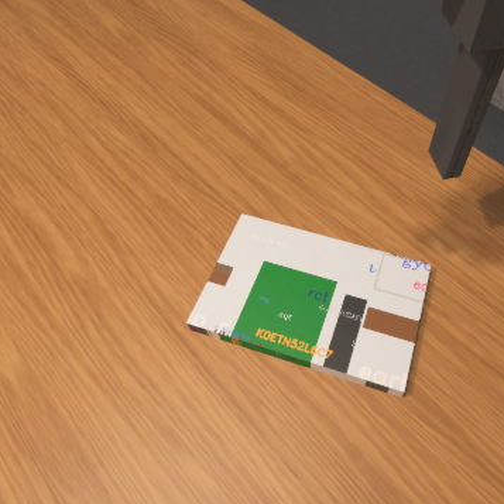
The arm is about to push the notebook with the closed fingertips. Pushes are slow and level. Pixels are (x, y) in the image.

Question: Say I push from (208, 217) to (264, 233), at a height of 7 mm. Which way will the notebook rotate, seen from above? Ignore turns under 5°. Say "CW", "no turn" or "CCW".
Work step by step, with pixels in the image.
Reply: In the image, it goes mostly right.
The center of mass is at (313, 296).
The push's line passes above the center of mass.
Pushing right, above the center of mass, turns it clockwise.
Answer: CW
